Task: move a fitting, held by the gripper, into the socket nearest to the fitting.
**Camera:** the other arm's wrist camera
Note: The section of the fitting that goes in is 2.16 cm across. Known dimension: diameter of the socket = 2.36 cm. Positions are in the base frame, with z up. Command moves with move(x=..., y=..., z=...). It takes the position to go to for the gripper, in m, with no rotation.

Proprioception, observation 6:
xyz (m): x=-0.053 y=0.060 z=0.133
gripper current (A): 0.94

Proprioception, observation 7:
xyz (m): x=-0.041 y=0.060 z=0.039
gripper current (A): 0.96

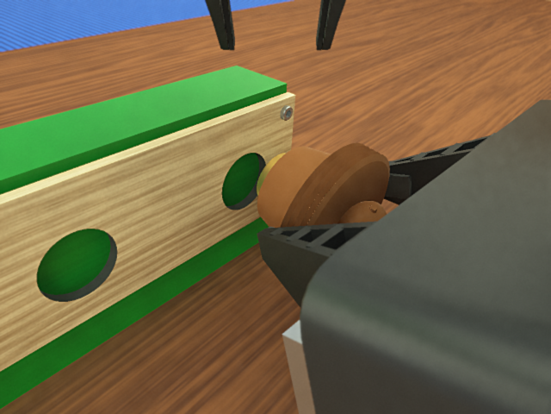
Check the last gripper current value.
0.96 A

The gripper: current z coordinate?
0.039 m

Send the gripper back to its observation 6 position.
move(x=-0.053, y=0.060, z=0.133)
